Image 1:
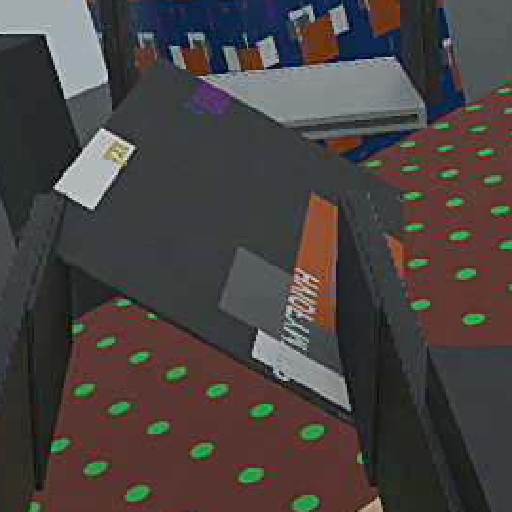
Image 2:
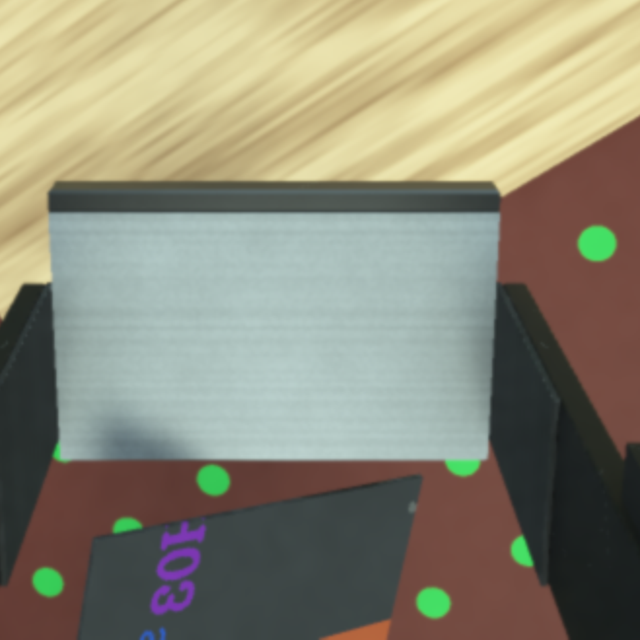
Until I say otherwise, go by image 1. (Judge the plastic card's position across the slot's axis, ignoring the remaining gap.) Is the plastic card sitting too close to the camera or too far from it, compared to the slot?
Too close

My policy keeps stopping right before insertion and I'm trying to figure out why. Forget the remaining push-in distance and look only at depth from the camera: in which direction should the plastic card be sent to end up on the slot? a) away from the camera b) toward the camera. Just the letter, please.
a

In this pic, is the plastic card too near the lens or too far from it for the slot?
Too near

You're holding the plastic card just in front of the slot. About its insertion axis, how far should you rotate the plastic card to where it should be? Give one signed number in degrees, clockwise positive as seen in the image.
-33°

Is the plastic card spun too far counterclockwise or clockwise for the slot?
Clockwise

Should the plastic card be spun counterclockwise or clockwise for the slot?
Counterclockwise

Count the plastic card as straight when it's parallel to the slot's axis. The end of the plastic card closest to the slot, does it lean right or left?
It leans right.

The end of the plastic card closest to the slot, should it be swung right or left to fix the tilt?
It should be swung left.

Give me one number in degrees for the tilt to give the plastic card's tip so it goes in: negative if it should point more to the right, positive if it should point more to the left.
+10°

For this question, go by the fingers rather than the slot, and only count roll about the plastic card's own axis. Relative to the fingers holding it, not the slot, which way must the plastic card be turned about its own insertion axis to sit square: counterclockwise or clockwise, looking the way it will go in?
Counterclockwise
